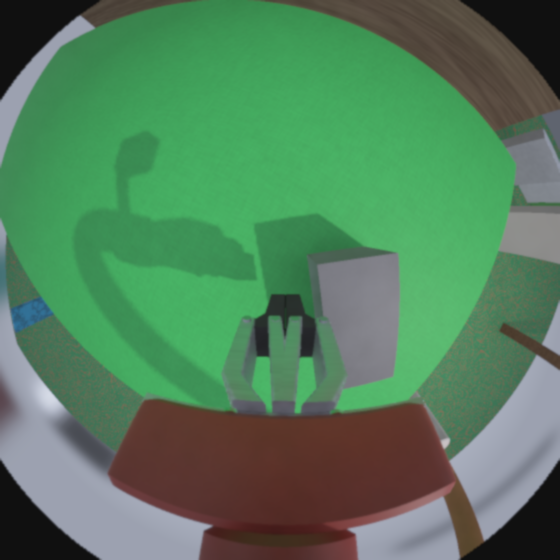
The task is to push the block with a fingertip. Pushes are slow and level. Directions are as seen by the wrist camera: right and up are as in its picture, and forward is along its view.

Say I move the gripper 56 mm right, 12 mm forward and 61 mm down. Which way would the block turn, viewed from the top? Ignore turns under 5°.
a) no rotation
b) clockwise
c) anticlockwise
c

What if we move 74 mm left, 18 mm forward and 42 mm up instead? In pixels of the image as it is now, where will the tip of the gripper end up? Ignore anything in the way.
(196, 252)

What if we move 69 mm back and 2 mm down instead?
(290, 338)

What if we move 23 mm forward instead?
(284, 304)

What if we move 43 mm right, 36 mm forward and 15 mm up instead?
(332, 285)

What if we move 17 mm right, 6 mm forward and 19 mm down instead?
(308, 331)

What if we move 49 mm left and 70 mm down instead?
(223, 393)

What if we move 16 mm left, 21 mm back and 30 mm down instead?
(260, 359)

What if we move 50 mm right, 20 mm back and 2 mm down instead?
(363, 314)
